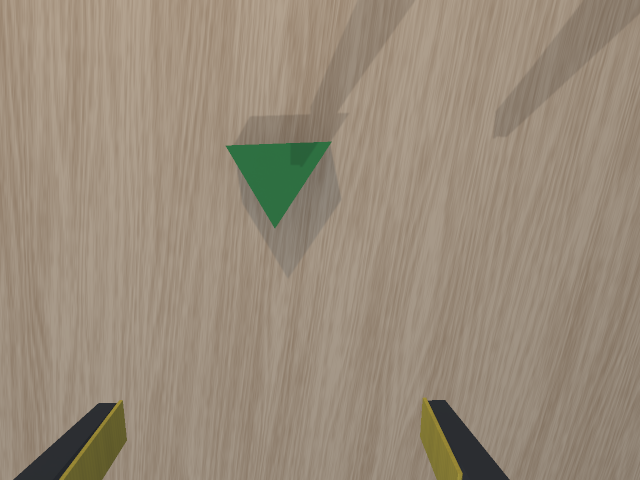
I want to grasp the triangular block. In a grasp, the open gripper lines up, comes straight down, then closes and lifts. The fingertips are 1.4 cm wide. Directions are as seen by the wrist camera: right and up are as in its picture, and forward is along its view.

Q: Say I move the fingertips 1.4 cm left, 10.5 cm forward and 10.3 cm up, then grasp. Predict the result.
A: It's held firmly, and lifts cleanly.
